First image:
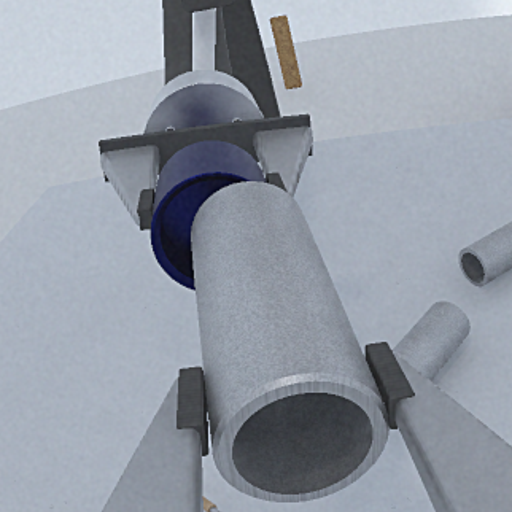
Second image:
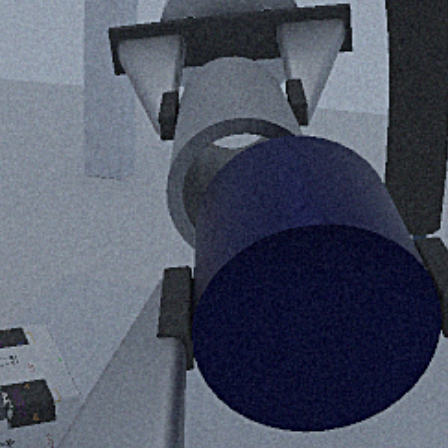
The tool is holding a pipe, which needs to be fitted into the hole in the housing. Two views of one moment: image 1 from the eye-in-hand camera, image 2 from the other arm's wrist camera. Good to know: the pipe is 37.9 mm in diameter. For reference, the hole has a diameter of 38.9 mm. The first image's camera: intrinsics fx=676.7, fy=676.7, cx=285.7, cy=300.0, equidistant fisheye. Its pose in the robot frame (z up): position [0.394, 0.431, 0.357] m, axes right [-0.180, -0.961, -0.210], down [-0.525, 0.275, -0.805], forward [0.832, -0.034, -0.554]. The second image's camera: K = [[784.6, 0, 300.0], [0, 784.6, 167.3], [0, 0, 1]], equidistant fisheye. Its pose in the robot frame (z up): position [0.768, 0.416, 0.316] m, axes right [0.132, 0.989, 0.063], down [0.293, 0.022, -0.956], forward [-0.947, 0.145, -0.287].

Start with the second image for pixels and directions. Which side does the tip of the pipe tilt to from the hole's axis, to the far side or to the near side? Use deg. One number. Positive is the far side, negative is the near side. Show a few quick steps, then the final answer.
Tip at [244, 194]
50 mm back along its center line: [237, 141]
If it were straight, that would be at [238, 126]
The difference has a component of 13.9 px to the far side
At about 3.12 px/mm, that's 13.9 / 3.12 = 4.5 mm
Its rear end leans asin(4.5 / 50) = 5° that way, so its tip points to the near side
=> -5
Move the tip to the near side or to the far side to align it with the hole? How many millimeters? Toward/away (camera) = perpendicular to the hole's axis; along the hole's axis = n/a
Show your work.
The second image: tip at [244, 194], hole at [295, 228]
The first image: tip at [249, 235], hole at [215, 235]
Let g be the gap along the axis, d the offset away from the second image's camera, and s the offset to the right in the second image
s ≈ -10.6 mm
In the second image it looks 10.6 mm out along the axis: 0.45 g - 0.89 d - 0.06 s = 10.6
In the first image it looks 1.2 mm out along the axis: 0.38 g + 0.93 d - 0.03 s = 1.2
Solving: g = 13.3 mm, d = -4.5 mm
=> Far side, 4.5 mm
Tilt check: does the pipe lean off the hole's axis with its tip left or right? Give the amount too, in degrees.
Right, 1°
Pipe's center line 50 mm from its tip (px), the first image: [271, 321]
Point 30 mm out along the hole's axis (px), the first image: [220, 272]
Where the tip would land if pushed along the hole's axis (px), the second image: [246, 217]
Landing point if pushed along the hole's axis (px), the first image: [245, 220]
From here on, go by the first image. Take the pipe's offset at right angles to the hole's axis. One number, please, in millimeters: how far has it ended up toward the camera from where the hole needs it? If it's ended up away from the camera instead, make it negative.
+3.5 mm
